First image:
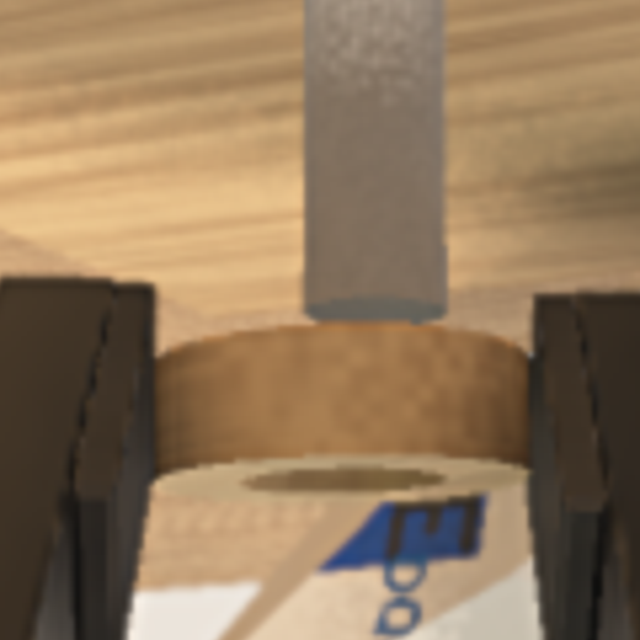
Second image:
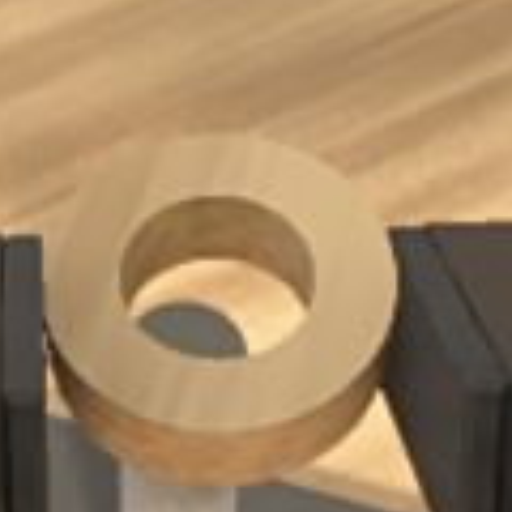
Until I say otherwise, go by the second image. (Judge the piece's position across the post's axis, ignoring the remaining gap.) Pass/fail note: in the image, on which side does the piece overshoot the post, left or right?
Right

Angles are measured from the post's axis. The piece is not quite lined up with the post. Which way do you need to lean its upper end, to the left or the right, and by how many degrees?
To the right, 2°

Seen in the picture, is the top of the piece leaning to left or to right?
left
